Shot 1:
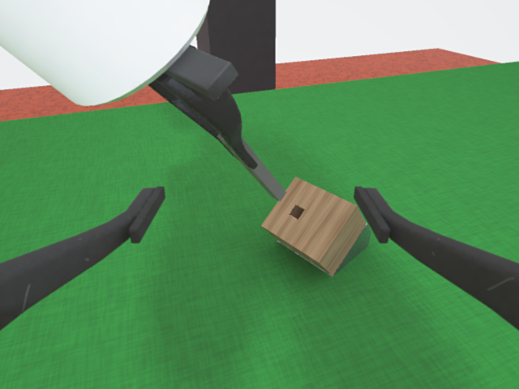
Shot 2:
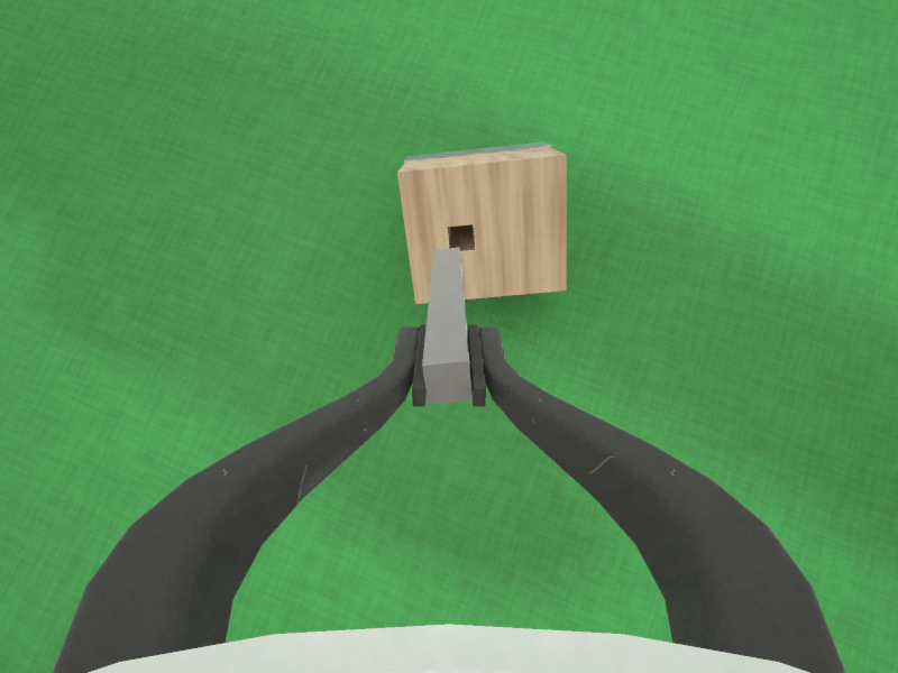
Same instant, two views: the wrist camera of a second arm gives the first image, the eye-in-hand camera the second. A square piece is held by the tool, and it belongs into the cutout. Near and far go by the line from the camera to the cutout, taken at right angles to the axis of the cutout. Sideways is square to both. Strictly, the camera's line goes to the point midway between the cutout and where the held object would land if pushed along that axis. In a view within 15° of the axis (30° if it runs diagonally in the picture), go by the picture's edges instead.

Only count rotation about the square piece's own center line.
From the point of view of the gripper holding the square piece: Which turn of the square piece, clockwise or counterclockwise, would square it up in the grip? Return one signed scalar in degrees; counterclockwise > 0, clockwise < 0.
-6.4
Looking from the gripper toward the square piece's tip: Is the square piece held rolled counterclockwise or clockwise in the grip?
counterclockwise
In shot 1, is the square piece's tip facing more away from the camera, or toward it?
away
